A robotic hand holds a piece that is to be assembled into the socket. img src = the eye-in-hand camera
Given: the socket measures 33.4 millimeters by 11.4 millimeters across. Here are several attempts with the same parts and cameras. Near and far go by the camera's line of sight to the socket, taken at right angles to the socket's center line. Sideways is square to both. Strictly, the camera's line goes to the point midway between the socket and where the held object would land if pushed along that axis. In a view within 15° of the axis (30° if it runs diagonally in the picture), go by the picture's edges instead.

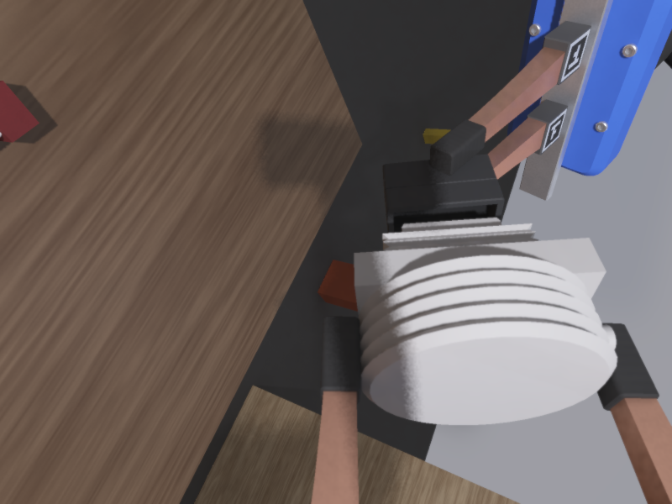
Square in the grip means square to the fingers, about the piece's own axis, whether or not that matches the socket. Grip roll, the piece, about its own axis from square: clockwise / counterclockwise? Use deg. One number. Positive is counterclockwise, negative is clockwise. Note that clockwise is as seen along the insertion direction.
8.0

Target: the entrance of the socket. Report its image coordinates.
(443,220)

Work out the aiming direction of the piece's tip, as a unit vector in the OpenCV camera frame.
[0.01, -0.75, 0.66]

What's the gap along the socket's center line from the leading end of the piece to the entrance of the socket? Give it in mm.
9.1 mm

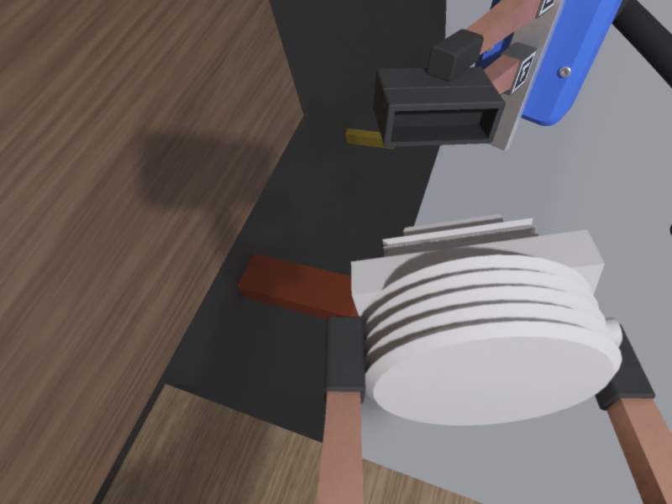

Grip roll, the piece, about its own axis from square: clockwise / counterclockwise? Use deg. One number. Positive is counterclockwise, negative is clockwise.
14.4

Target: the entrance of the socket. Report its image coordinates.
(443,125)

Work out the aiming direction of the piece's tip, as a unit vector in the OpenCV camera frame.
[0.01, -0.75, 0.66]

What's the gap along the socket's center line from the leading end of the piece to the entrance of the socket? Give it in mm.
28.3 mm

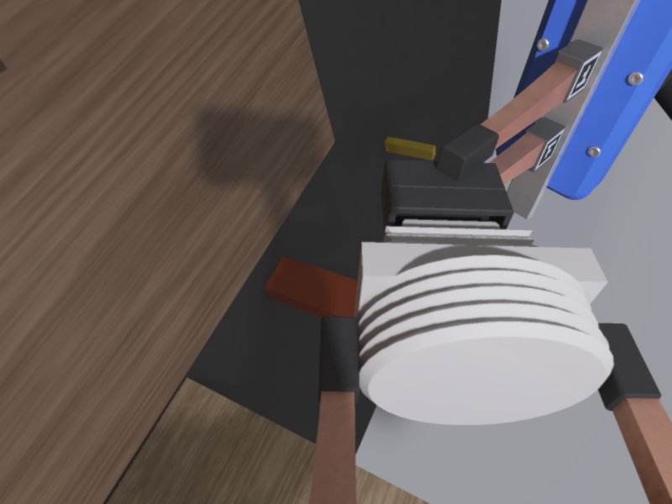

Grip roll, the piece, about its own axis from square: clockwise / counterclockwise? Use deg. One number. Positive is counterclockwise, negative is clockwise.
0.0

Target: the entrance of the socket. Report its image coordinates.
(447,227)

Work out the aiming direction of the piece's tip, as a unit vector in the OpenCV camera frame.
[0.01, -0.75, 0.66]

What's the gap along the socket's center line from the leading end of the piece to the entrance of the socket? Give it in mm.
0.4 mm
